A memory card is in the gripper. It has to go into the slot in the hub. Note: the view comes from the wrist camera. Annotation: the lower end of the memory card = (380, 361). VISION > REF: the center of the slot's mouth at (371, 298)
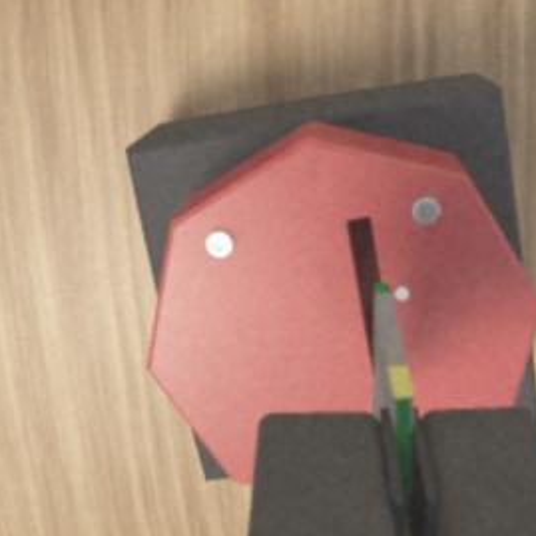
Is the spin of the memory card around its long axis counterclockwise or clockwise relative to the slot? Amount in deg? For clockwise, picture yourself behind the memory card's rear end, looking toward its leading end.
Clockwise, 10 degrees

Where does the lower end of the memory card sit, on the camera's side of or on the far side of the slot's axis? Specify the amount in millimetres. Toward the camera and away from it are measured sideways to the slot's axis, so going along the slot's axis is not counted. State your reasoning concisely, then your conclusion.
Leading end at (380, 361), slot at (371, 298)
Gap along the axis ≈ 13.5 mm
Pushed straight in, it lands at (376, 326)
Its miss has a component of 29.0 px away from the camera
Scale that way ≈ 6.06 px/mm
Offset = 29.0 / 6.06 = 4.8 mm
Answer: Far side, 4.8 mm

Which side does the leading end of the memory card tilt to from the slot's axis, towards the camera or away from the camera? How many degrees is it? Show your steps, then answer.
If it were straight, the memory card would be seen about 24° from end-on
It's seen about 27° from end-on
Its rear end leans 27 - 24 = 3° away from the camera, so its leading end points towards the camera
Answer: Towards, 3 degrees

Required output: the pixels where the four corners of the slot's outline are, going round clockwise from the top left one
(345, 220), (370, 216), (396, 371), (372, 375)

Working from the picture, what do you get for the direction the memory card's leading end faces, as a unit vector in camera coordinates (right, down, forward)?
[-0.12, -0.27, 0.95]

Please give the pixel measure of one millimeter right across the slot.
6.5

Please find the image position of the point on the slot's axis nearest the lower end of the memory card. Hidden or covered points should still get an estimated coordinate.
(375, 330)

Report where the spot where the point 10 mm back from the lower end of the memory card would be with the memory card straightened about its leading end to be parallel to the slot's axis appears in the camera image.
(384, 391)
